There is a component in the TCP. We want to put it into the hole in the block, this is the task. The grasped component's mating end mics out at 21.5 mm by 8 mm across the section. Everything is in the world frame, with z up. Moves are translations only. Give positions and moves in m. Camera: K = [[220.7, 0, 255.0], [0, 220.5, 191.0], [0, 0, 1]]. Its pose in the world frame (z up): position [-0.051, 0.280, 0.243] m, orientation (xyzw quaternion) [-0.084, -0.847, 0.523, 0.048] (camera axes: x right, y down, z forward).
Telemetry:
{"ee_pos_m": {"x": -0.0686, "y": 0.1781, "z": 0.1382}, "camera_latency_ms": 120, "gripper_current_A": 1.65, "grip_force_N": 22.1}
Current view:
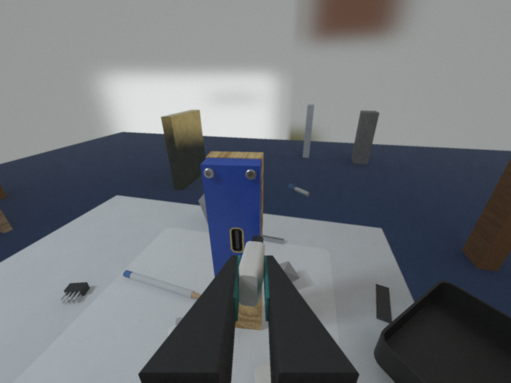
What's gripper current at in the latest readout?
1.65 A
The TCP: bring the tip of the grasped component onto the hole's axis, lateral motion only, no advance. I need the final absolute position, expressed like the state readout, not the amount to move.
{"x": -0.0524, "y": 0.1732, "z": 0.1344}
